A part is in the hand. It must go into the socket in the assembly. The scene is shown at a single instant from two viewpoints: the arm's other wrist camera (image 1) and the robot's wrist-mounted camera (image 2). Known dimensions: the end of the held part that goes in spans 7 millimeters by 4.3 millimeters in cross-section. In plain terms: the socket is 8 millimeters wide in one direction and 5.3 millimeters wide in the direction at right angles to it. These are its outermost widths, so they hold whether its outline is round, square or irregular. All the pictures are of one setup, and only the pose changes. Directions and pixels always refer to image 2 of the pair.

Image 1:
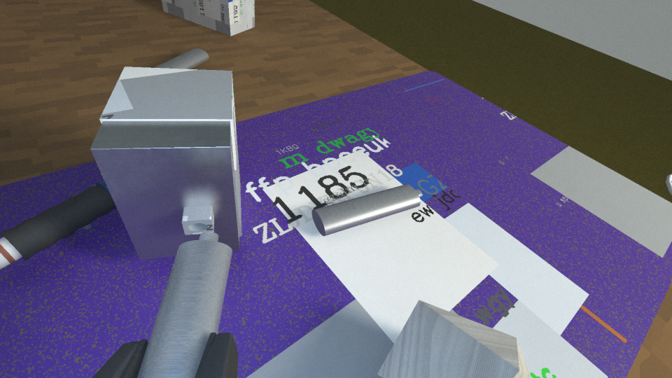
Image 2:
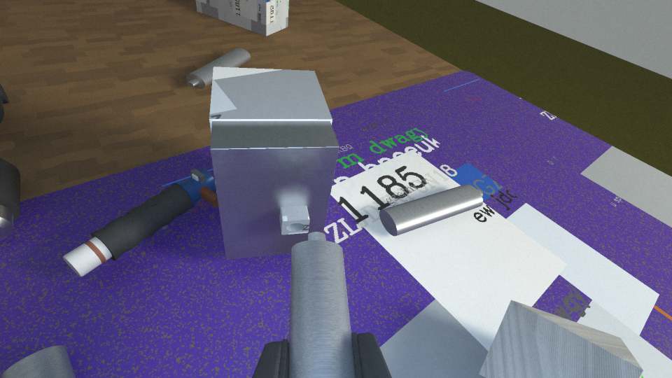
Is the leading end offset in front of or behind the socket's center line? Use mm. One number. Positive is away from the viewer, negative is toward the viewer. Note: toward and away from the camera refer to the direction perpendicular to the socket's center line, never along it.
-8
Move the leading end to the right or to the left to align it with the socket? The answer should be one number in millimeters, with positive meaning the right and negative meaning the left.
-8
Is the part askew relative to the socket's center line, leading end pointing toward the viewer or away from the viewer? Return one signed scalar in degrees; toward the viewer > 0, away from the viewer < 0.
-2
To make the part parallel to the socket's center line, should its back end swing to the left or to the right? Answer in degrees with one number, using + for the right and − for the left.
8
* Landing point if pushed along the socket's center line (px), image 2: (311, 212)

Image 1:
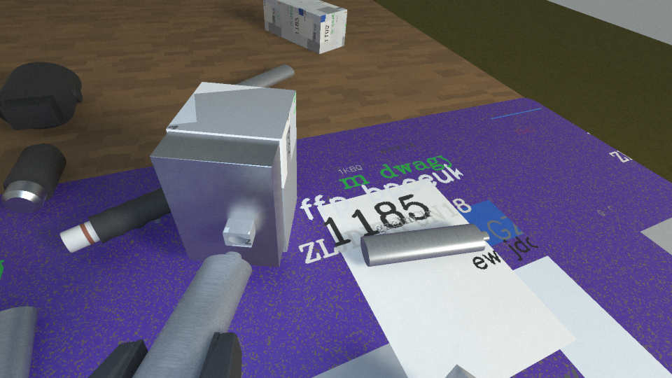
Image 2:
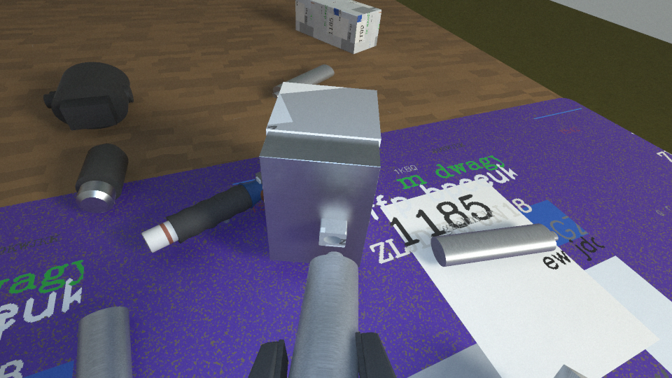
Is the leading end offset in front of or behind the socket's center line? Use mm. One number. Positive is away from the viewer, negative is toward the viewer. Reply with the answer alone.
-3
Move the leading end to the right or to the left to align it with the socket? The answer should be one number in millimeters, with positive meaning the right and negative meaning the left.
-1
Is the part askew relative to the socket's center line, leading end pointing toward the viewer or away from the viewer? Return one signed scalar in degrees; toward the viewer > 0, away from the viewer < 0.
-15
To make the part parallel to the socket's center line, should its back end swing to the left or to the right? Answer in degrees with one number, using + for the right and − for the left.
1
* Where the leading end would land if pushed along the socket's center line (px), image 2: (336, 236)

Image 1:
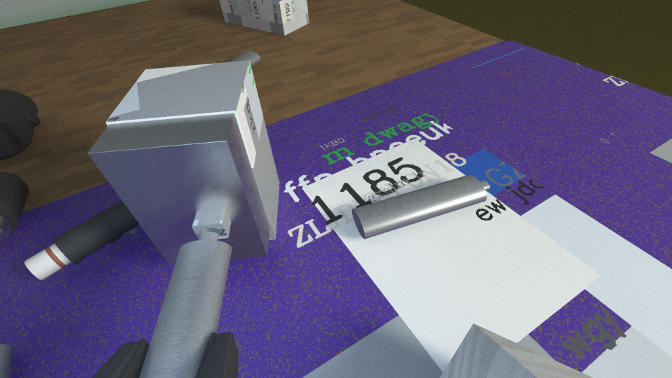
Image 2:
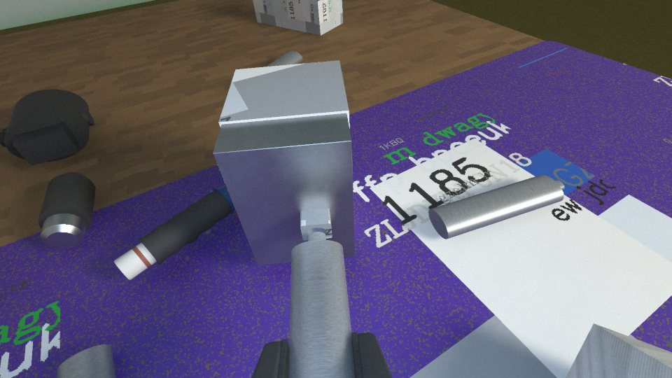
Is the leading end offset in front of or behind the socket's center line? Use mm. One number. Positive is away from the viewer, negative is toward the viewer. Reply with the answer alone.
0
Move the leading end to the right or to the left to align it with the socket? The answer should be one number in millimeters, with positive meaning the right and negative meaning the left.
0
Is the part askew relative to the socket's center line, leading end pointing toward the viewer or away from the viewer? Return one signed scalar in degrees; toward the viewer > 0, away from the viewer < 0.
0
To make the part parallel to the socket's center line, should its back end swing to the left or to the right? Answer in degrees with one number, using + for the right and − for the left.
0
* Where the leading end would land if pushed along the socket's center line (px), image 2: (316, 232)
